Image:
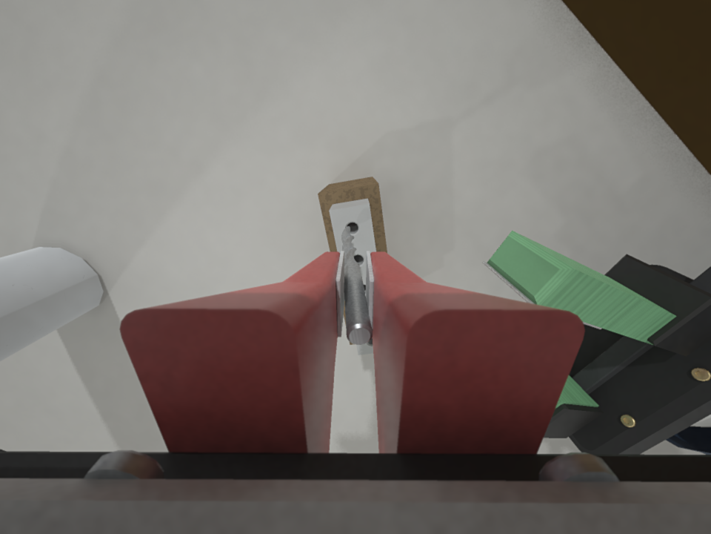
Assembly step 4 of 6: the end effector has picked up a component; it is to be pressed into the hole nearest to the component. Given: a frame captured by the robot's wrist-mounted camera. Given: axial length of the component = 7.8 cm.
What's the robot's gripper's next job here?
Tilt the component's rear end 4° left and 3° up in the image, pivoting on its leading end. Move the component 2 mm right. Then push it straight in.
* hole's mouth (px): (352, 228)
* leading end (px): (347, 231)
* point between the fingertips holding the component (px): (355, 274)
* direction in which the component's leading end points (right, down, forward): [-0.07, -0.43, 0.90]
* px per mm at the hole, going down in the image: 1.9
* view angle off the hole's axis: 14°
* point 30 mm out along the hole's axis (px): (351, 245)
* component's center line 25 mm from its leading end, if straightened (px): (345, 247)
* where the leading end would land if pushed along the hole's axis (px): (347, 227)
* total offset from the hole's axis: 3 mm
